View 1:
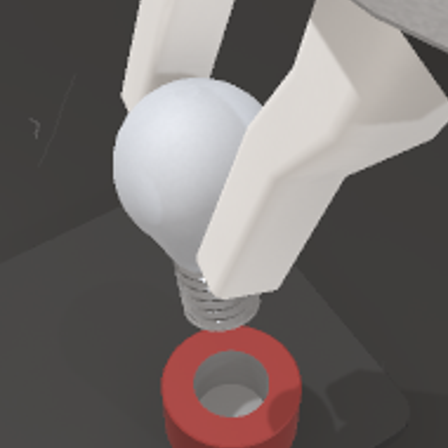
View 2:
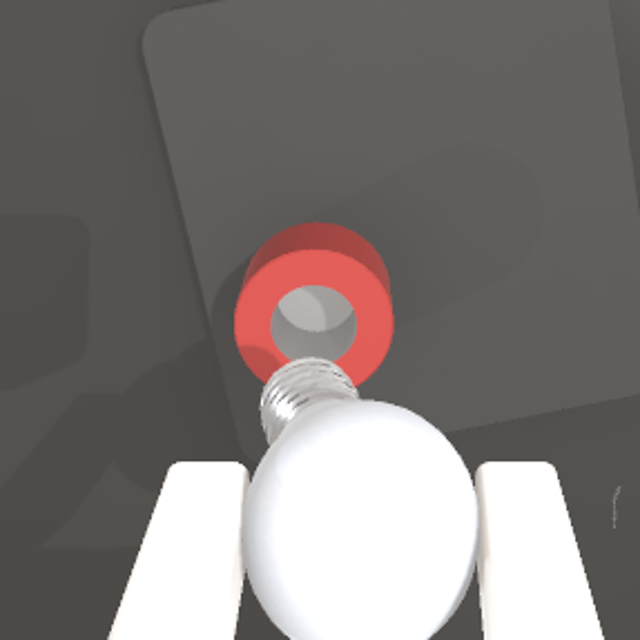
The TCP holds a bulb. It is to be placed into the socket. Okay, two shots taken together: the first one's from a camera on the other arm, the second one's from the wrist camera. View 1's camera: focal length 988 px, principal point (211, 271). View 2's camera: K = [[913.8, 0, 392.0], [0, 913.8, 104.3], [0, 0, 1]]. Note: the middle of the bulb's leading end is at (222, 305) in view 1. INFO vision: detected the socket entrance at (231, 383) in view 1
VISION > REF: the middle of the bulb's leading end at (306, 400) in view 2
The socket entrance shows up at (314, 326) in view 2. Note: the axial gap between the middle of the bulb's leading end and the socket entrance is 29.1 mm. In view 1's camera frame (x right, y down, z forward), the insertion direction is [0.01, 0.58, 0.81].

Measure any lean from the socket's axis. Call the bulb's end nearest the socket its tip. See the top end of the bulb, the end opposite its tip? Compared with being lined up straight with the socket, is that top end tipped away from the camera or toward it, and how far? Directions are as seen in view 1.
Away from the camera, 13 degrees.

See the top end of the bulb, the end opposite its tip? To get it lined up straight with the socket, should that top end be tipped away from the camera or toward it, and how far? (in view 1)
Toward the camera, 13 degrees.

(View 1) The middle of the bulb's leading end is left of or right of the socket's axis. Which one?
Left

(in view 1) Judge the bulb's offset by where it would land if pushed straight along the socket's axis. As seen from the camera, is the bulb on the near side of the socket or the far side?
near

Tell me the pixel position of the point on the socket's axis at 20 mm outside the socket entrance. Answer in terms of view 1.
(231, 329)

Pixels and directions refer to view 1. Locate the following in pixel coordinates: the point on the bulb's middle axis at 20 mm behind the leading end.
(207, 217)

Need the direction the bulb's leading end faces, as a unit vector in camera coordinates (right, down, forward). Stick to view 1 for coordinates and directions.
[0.13, 0.75, 0.65]

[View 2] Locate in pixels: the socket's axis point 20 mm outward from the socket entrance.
(309, 381)

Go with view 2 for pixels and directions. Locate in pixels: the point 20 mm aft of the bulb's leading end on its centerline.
(339, 475)

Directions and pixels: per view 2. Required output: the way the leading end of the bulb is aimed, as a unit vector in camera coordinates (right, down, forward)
[-0.30, -0.16, 0.94]

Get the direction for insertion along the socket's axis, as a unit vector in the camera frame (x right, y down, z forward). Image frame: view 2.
[-0.05, -0.19, 0.98]

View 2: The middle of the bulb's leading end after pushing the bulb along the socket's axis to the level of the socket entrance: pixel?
(313, 315)

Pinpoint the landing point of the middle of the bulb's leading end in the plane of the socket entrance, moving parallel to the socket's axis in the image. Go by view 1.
(222, 386)

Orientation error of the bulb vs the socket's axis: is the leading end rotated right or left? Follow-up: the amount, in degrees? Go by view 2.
14° left
